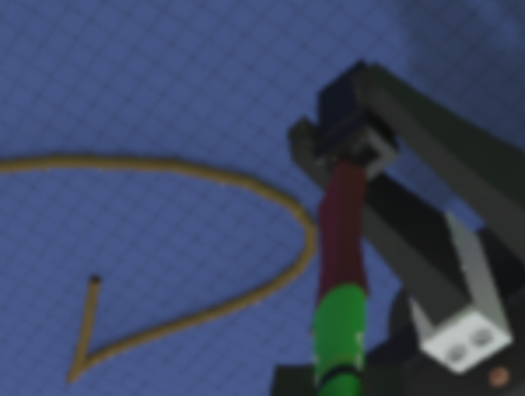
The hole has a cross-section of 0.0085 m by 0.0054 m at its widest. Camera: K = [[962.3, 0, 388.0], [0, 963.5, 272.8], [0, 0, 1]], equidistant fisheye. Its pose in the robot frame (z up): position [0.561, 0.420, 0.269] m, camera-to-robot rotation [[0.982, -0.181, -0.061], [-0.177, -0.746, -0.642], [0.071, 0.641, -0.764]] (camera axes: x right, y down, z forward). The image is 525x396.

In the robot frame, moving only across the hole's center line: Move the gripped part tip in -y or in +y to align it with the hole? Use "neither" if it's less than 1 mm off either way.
+y
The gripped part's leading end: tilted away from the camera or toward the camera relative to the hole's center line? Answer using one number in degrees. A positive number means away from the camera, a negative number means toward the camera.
+1
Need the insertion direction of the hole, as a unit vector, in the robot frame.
[0.01, -0.02, -1.00]
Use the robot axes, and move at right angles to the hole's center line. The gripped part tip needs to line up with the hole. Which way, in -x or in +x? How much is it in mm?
+x, 3.7 mm
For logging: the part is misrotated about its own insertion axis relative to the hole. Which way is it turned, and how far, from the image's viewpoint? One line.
counterclockwise 27 degrees
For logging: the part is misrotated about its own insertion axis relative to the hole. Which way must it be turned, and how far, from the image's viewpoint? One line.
clockwise 27 degrees
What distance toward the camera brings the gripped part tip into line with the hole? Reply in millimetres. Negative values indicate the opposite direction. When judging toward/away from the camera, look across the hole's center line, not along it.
+2.4
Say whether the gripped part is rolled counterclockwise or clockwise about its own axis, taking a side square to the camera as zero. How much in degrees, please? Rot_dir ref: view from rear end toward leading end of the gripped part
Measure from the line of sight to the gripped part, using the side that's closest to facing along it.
clockwise, 21°
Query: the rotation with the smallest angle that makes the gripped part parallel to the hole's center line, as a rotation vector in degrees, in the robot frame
[1, 2, 0]
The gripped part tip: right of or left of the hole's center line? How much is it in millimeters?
left, 3.4 mm
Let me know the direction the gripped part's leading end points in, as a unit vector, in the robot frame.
[0.04, -0.04, -1.00]
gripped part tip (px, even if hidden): [342, 176]
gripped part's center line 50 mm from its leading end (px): [338, 338]
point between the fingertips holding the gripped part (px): [338, 383]
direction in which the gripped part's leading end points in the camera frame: [-0.03, -0.62, 0.79]
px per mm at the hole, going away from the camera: 4.1
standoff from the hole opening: 2.5 mm
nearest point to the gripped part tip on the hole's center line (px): [358, 165]
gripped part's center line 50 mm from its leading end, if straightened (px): [349, 342]
